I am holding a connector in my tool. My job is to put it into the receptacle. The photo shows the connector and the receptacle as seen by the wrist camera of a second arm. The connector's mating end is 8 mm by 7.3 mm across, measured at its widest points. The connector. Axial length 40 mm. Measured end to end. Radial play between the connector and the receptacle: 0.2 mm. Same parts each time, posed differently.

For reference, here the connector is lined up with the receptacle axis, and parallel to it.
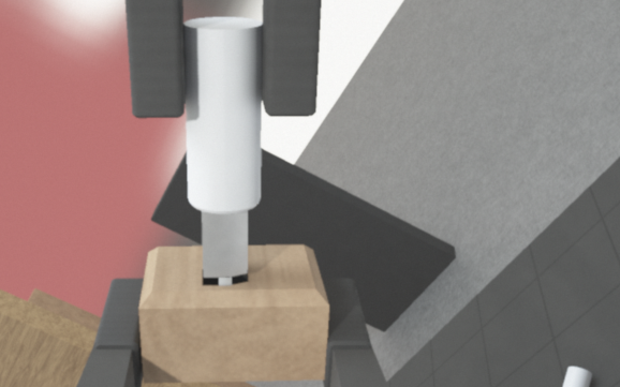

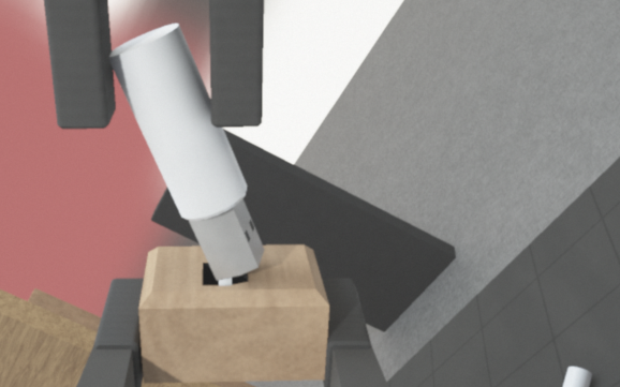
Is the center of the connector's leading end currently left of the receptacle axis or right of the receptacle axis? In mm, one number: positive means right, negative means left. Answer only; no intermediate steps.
+2.9
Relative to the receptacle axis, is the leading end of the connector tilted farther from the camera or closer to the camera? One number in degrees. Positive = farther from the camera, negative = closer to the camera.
0
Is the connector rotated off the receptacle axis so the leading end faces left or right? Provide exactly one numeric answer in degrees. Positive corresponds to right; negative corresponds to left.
+22
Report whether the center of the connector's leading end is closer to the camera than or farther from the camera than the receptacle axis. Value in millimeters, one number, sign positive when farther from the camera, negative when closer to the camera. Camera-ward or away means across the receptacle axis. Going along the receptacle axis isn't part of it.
+0.1
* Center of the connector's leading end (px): x=242, y=264
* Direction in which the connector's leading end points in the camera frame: [0.37, 0.83, 0.41]

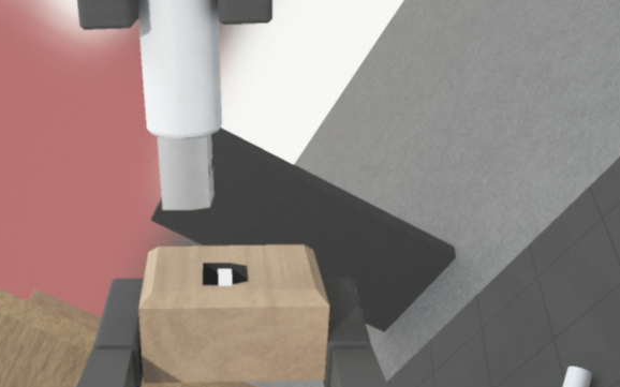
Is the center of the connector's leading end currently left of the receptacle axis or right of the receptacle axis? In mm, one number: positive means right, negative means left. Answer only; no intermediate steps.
-5.6
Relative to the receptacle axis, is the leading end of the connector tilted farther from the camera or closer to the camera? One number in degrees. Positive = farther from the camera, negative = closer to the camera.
-3
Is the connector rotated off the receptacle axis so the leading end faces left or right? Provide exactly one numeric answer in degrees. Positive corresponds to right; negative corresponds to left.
+2
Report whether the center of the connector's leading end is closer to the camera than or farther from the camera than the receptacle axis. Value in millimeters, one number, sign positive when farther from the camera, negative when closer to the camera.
-0.4
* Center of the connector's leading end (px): x=189, y=202
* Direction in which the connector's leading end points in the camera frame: [0.03, 0.92, 0.40]

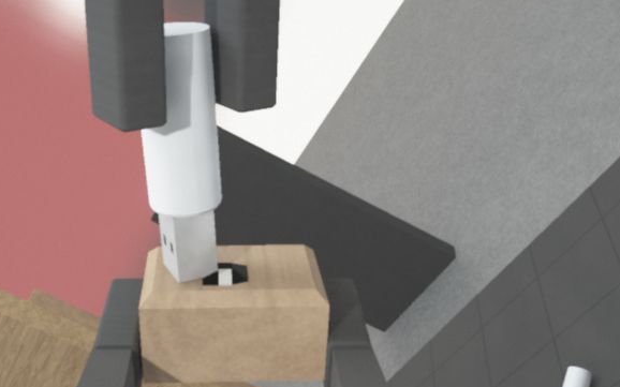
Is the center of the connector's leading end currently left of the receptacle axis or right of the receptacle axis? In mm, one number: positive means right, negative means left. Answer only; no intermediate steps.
-5.6
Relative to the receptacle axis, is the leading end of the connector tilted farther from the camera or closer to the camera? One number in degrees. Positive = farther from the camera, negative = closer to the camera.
0
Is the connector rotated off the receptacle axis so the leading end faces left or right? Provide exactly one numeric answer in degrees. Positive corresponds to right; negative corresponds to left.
+3
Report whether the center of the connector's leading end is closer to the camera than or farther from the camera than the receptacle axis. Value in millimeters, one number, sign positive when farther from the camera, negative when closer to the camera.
+1.0
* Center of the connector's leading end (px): x=191, y=269
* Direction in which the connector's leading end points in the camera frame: [0.05, 0.90, 0.44]

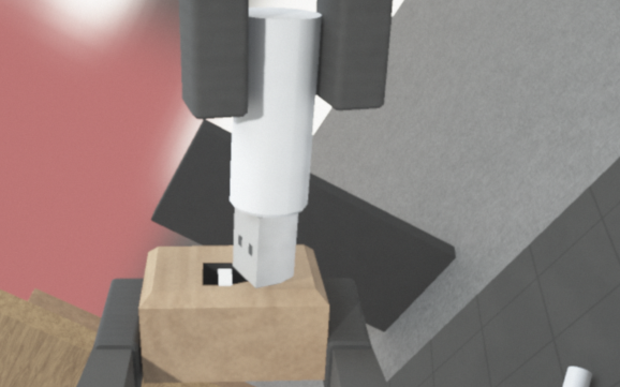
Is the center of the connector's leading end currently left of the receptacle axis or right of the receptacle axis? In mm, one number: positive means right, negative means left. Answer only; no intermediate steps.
+6.5
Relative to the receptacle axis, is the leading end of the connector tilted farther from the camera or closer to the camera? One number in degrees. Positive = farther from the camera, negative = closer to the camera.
0
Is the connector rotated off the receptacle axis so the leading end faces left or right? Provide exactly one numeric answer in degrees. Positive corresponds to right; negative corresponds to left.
-2
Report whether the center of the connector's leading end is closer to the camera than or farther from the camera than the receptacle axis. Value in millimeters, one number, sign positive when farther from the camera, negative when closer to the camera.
-7.0
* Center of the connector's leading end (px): x=264, y=273
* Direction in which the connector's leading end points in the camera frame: [-0.03, 0.90, 0.43]

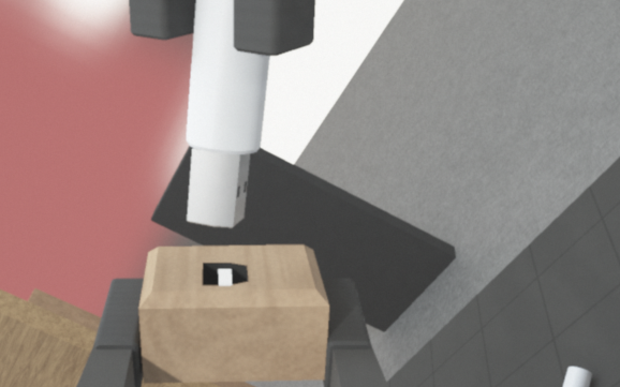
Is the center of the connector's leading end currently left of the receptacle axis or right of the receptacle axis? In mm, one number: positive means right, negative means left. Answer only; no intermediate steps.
-1.2
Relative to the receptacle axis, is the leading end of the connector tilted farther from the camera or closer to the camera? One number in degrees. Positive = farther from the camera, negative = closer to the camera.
-6
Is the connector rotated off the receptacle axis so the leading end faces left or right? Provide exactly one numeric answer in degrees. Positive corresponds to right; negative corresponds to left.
-5
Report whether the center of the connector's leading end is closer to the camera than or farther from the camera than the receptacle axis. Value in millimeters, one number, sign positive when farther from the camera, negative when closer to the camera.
-1.3
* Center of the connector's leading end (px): x=217, y=219
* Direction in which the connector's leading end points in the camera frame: [-0.09, 0.94, 0.33]

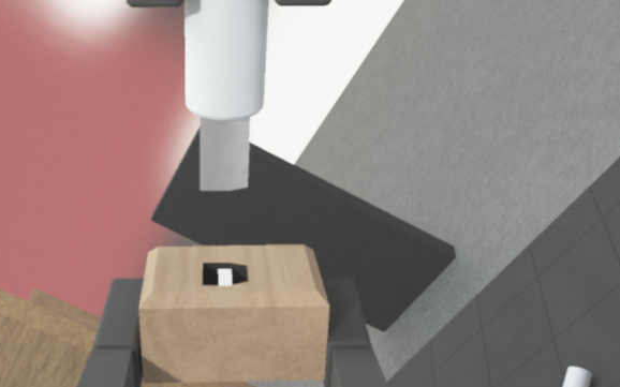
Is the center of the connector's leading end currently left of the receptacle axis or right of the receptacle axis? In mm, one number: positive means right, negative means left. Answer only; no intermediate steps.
-0.1
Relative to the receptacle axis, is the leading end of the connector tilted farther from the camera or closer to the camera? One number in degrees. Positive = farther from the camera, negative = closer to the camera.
+5
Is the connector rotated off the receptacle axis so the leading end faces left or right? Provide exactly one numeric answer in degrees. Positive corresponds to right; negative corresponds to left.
-1
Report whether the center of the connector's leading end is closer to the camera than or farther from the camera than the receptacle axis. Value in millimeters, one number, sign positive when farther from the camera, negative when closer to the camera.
-1.7
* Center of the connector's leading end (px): x=223, y=180
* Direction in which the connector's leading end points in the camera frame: [-0.03, 0.86, 0.52]
